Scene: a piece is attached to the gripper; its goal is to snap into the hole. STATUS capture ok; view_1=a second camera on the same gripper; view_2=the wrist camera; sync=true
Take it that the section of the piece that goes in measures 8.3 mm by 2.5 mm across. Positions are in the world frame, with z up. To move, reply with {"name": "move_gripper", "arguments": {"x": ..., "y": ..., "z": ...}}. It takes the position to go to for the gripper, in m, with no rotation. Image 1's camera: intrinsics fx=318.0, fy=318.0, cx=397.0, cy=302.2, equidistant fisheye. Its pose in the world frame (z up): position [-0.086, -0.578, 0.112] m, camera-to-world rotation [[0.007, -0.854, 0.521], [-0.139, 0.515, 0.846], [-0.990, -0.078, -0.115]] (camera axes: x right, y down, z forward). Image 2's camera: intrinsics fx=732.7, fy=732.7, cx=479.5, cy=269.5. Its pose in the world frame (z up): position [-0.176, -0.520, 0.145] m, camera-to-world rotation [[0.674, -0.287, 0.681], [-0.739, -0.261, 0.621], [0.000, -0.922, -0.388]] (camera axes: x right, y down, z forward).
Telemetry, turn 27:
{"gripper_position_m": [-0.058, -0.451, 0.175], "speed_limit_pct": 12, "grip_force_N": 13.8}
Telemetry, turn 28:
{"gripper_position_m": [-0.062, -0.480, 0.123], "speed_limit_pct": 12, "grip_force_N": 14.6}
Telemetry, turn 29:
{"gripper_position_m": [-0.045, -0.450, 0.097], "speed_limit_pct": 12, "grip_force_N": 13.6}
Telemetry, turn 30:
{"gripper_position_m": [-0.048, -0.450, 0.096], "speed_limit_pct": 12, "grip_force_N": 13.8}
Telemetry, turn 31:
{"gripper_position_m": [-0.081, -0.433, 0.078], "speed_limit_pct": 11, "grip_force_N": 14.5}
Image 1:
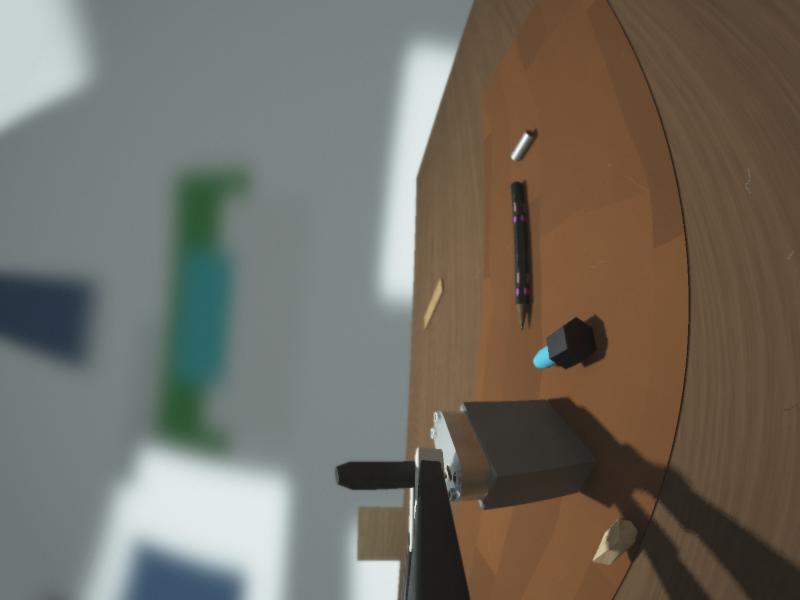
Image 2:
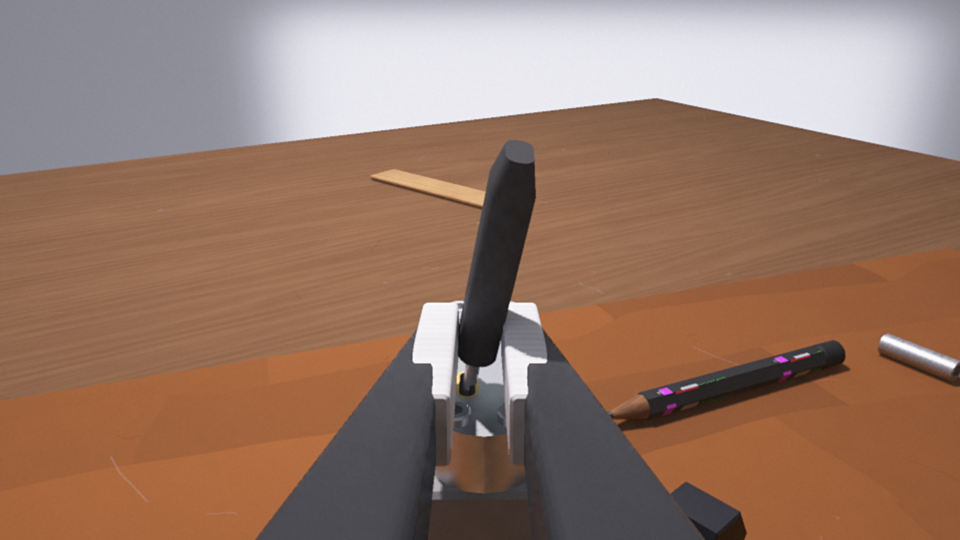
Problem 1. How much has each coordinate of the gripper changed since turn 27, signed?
[-0.023, 0.018, -0.097]
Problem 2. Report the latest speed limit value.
11%
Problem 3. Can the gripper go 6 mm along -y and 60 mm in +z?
{"name": "move_gripper", "arguments": {"x": -0.081, "y": -0.439, "z": 0.138}}
